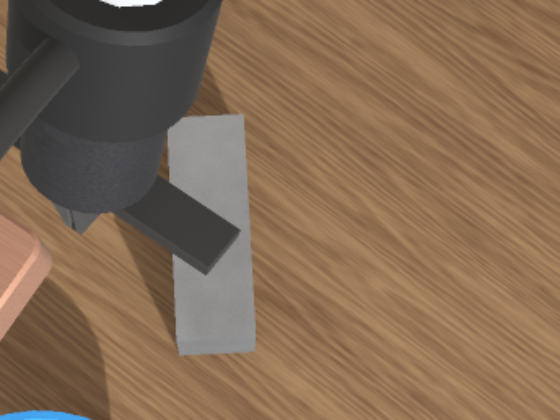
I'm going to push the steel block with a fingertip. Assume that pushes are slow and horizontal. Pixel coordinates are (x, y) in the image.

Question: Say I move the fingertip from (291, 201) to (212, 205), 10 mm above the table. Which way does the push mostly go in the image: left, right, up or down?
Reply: left

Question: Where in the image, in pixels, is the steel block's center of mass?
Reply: (211, 236)

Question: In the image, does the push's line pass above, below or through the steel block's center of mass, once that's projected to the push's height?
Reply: Above it

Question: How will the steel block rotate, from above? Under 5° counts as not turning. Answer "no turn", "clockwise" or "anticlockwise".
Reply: anticlockwise
